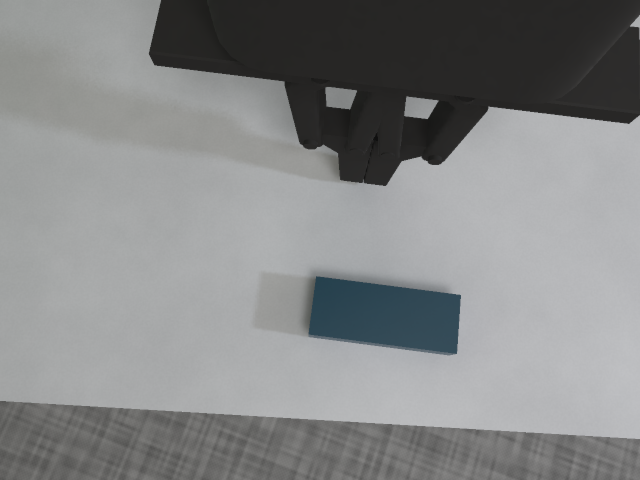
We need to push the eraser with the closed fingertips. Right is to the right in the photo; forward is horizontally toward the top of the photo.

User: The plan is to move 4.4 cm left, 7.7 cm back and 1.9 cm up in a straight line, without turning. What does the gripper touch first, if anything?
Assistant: Nothing
